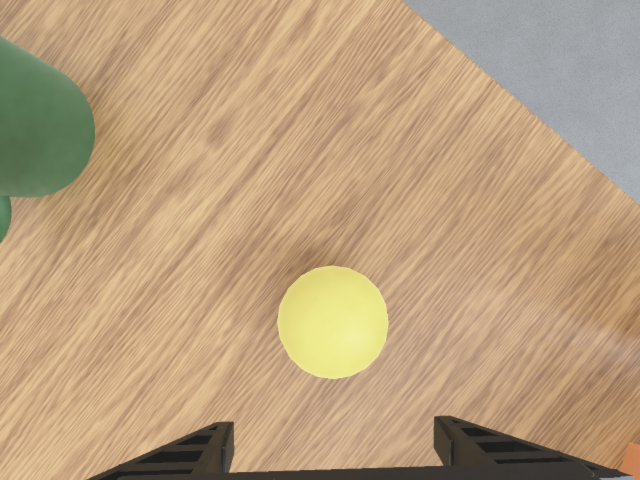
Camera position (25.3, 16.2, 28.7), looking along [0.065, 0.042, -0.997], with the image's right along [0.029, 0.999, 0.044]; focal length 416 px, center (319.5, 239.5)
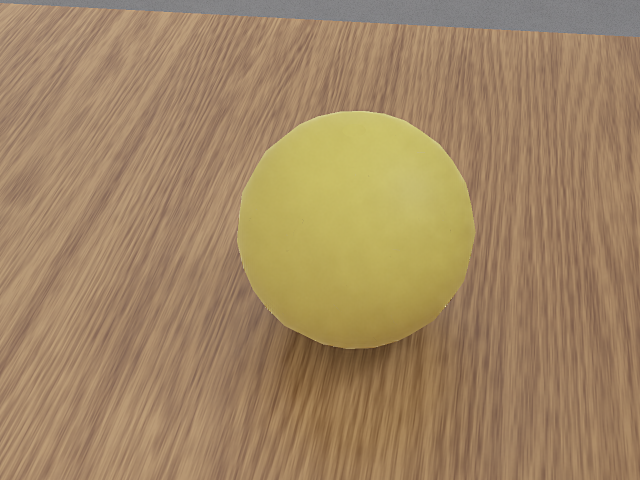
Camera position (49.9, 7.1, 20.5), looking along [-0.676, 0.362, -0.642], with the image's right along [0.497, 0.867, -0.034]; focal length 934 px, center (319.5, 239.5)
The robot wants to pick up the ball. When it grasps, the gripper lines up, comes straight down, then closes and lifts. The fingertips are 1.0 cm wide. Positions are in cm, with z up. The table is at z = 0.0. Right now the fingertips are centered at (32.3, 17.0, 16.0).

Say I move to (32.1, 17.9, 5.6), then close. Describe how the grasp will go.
It slips out of the fingers as they lift.

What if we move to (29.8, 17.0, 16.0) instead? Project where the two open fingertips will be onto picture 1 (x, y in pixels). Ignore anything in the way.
(230, 359) and (432, 355)

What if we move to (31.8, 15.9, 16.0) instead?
(197, 423) and (398, 418)

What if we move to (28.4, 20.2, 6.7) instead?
(319, 268) and (436, 267)

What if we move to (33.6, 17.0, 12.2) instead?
(250, 417) and (404, 413)

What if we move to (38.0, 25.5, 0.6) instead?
(395, 391) and (483, 389)

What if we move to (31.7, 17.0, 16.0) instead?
(233, 418) and (433, 412)

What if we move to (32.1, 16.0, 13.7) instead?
(216, 399) and (386, 395)
